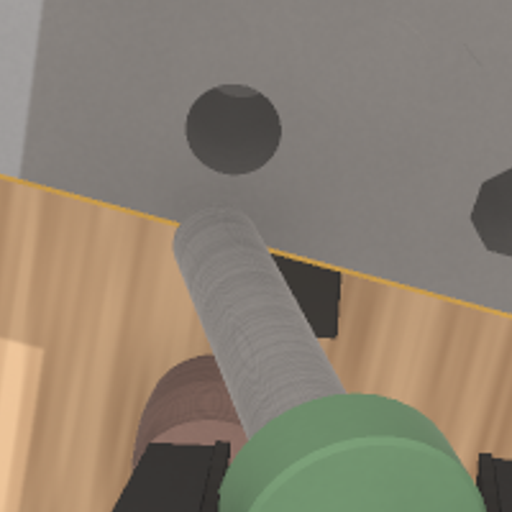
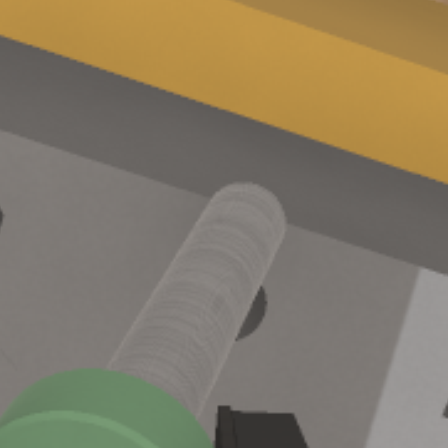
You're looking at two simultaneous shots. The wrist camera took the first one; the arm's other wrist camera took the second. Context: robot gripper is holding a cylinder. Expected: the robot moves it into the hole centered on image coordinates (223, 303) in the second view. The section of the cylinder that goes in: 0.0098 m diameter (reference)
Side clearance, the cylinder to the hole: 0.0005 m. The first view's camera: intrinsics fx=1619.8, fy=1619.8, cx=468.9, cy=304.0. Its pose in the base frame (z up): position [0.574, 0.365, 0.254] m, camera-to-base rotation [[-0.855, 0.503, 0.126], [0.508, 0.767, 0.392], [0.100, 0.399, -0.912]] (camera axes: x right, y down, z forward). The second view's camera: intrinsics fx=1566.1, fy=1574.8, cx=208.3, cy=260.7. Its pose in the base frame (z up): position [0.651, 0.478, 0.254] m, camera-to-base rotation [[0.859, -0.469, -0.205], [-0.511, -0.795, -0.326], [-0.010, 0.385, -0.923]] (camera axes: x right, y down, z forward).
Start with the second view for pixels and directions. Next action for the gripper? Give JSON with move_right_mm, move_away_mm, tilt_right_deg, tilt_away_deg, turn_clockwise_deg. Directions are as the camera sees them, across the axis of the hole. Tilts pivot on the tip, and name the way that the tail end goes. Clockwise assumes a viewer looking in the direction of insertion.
{"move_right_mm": -2.8, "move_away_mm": 12.3, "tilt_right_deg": 12, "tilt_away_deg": 0, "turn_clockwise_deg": 0}
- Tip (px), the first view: (215, 244)
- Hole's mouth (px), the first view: (233, 130)
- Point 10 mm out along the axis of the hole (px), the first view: (230, 157)
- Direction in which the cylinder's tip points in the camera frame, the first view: [-0.30, -0.38, 0.87]
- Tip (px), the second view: (245, 221)
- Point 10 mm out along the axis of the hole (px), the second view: (223, 337)
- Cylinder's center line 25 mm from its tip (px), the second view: (199, 305)
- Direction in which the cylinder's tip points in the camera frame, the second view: [0.22, -0.38, 0.90]
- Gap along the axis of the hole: 3.7 mm
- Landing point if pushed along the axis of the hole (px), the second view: (245, 210)
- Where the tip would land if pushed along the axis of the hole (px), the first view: (217, 232)
